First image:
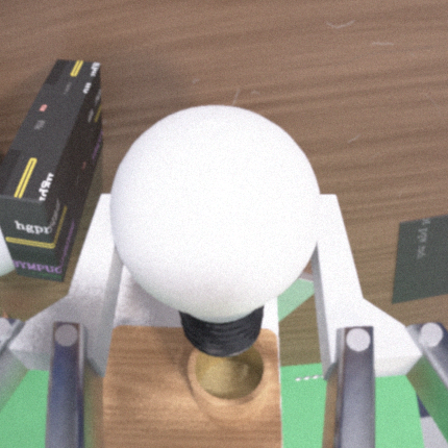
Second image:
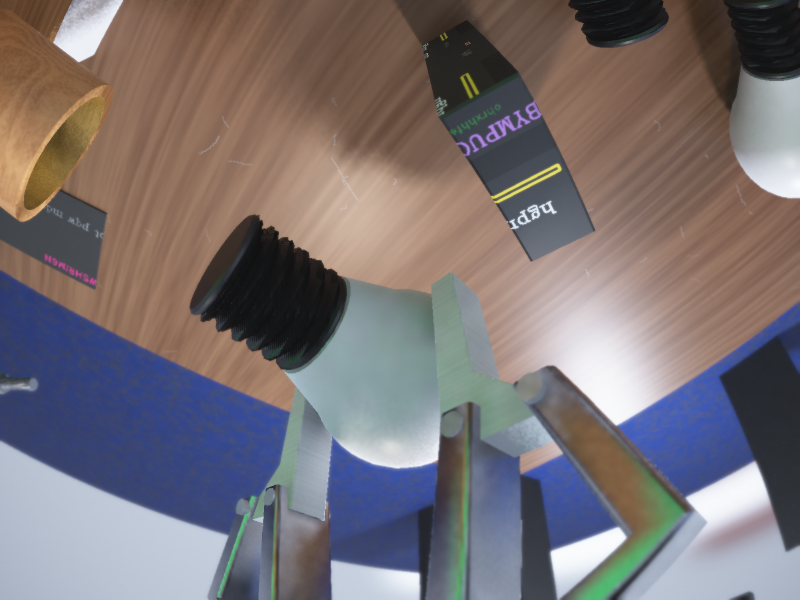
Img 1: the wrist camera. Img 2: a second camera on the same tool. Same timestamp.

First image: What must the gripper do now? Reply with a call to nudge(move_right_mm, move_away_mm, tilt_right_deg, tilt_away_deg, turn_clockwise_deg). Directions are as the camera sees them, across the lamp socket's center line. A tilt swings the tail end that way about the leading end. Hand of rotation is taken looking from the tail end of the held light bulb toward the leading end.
nudge(1.3, 0.5, 0, 0, 0)

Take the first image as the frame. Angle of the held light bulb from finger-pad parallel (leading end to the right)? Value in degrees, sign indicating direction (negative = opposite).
0
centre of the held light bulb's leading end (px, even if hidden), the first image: (222, 323)
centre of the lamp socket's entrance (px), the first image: (229, 367)
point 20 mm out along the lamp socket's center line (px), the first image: (228, 347)
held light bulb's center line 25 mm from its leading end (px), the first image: (219, 282)
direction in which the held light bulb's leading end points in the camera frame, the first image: [0.00, 0.72, 0.70]
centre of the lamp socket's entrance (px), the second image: (64, 153)
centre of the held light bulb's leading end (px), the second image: (219, 261)
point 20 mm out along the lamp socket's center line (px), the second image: (136, 206)
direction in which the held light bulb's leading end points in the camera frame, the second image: [-0.69, -0.52, -0.50]
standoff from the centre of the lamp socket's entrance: 41.5 mm
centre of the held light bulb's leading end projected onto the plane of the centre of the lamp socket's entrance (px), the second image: (64, 150)
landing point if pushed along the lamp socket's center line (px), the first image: (226, 369)
